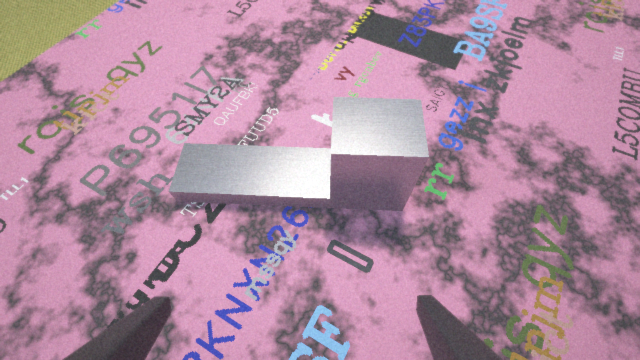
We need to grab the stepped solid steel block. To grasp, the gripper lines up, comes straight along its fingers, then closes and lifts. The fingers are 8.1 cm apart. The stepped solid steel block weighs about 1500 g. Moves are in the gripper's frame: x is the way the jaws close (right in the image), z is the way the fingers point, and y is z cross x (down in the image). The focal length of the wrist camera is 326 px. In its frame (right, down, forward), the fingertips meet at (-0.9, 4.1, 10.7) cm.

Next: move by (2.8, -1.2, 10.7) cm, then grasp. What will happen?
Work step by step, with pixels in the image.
Open fingertips: (287, 182) and (414, 181)
Their height above the table: 2.5 cm
Way in: clear.
The fingers overlap it by 1.6 cm from their tips.
Width at the pads: 5.1 cm
Once gripped, the pads press on it head-on.
Weight: about 1500 g
Center of mass: (330, 164)
That's more twist than the pads can resist.
Answer: It swings in the fingers, since they grip too far from its center of mass.

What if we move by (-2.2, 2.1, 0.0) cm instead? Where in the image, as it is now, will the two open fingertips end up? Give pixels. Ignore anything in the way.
(114, 356) and (347, 355)

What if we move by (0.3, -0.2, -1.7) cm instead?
(152, 337) and (446, 336)

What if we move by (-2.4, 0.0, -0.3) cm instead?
(93, 310) and (345, 309)

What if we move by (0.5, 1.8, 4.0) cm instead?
(224, 283) and (400, 282)

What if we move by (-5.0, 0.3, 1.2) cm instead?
(49, 292) and (269, 291)

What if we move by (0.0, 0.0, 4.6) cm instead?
(214, 243) and (389, 242)
